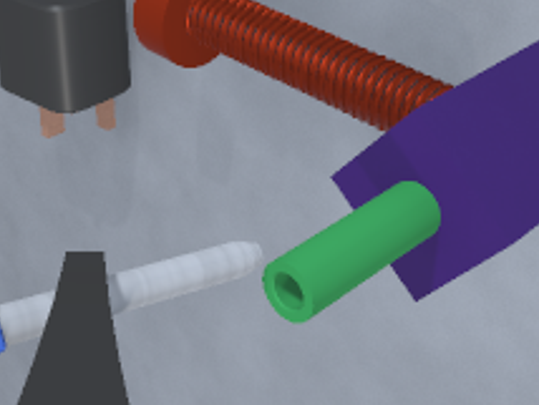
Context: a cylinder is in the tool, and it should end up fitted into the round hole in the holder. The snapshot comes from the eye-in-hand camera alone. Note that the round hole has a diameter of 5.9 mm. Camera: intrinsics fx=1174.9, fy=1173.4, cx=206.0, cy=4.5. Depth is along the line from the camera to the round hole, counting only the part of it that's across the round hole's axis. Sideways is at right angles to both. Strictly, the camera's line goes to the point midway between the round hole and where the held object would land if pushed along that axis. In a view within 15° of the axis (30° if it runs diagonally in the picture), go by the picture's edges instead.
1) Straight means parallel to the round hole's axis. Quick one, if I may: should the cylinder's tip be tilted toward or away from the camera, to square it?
Away
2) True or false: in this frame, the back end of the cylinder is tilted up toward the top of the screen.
True
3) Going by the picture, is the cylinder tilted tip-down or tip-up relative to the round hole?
tip-down
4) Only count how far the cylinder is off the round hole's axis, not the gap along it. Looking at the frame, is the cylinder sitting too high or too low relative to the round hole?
Too high
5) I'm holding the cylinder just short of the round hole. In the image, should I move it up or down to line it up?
down
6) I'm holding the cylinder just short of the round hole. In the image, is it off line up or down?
up
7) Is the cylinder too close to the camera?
No.
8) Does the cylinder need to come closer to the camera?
Yes.
